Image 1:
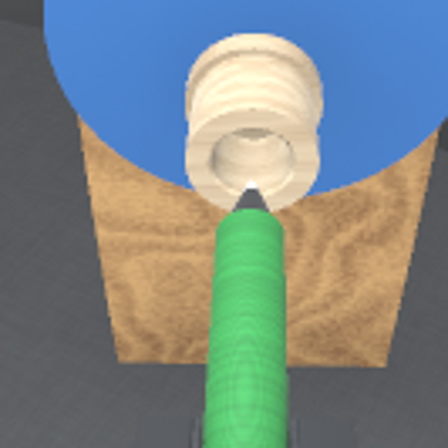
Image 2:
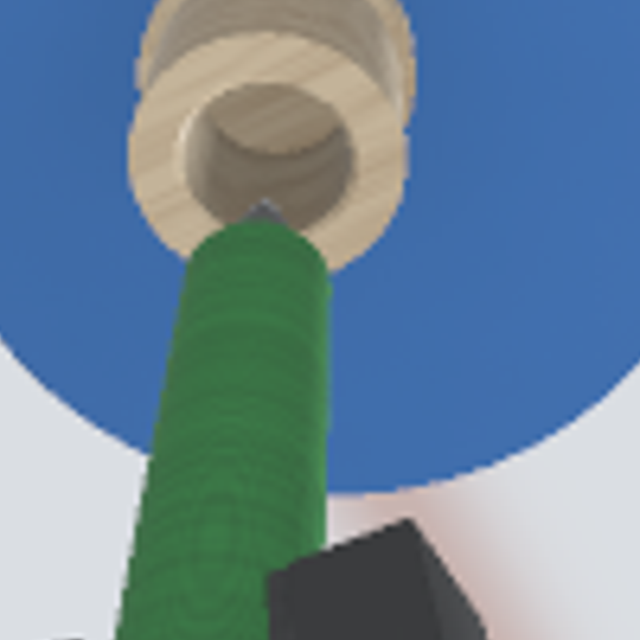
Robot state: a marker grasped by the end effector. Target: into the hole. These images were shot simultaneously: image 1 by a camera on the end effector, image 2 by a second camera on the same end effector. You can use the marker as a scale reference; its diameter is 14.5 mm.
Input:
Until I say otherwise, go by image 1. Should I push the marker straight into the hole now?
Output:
Yes. It's lined up and straight, so push it straight in.
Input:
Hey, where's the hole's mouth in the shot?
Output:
(252, 163)
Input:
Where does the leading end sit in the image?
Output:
(251, 183)
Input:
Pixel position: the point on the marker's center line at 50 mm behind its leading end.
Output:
(247, 355)
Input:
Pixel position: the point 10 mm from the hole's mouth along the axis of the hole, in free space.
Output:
(251, 190)
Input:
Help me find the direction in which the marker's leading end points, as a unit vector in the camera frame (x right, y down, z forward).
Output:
[-0.01, -0.82, 0.58]
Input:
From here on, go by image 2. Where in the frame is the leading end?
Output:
(265, 204)
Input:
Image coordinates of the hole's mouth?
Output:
(266, 164)
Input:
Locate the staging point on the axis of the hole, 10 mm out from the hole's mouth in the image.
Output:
(261, 204)
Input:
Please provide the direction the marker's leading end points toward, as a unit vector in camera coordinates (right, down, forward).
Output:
[0.07, -0.45, 0.89]
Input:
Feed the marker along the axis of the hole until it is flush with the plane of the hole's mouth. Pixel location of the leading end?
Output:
(269, 170)
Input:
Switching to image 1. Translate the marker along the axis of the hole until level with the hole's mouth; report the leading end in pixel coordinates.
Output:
(252, 160)
